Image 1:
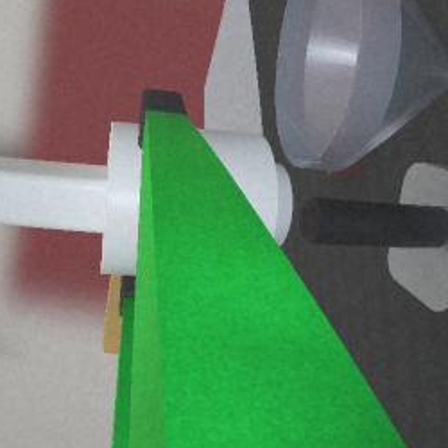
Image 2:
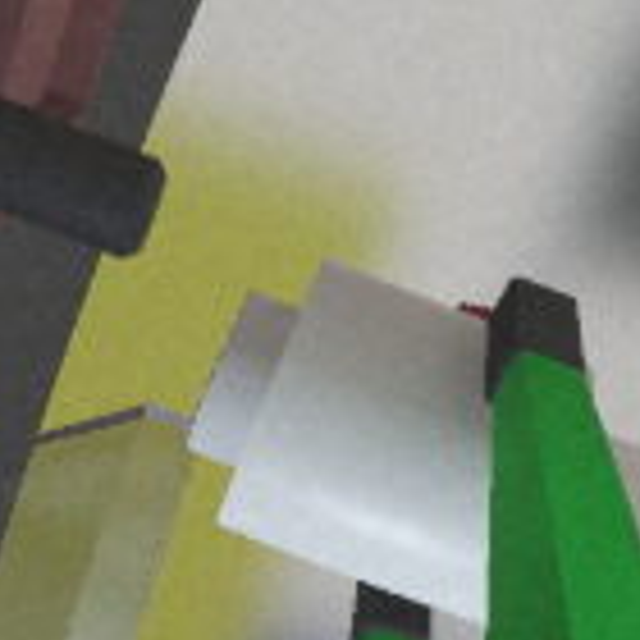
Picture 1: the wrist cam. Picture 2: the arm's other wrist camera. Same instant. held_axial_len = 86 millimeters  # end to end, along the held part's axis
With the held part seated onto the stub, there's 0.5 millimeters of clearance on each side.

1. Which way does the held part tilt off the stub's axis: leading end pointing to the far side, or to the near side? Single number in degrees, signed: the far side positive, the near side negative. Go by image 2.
5
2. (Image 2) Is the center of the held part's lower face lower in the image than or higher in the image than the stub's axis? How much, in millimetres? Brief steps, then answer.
Leading end at (219, 368), stub at (153, 214)
Gap along the axis ≈ 18.0 mm
Pushed straight on, it lands at (108, 326)
Its miss has a component of 120.6 px toward the bottom of the picture
Scale that way ≈ 6.44 px/mm
Offset = 120.6 / 6.44 = 18.7 mm
Final answer: 18.7 mm lower
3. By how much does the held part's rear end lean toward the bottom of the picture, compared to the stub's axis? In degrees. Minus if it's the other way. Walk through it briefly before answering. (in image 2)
Leading end at (219, 368)
30 mm back along its center line: (401, 442)
If it were straight, that would be at (402, 432)
The difference has a component of 8.8 px toward the bottom of the picture
At about 6.41 px/mm, that's 8.8 / 6.41 = 1.4 mm
Its rear end leans asin(1.4 / 30) = 3° that way, so its leading end points toward the top of the picture
Final answer: 3
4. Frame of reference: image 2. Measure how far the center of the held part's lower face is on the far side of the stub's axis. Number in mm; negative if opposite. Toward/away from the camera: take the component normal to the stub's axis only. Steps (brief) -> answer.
Image 2: leading end at (219, 368), stub at (153, 214)
Image 1: leading end at (275, 206), stub at (305, 220)
Let g be the gap along the axis, d the offset away from image 2's camera, and s the offset downward in image 2
s ≈ 18.7 mm
In image 2 it looks 17.4 mm out along the axis: 1.0 g + 0.07 d = 17.4
In image 1 it looks -3.5 mm across the axis (down is positive): -0.88 d - 0.48 s = -3.5
Solving: g = 17.8 mm, d = -6.2 mm
Final answer: -6.2
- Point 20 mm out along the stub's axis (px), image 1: (252, 215)
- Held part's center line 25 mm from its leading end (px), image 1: (197, 203)
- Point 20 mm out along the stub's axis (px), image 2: (271, 259)
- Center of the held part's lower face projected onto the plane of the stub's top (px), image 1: (328, 210)
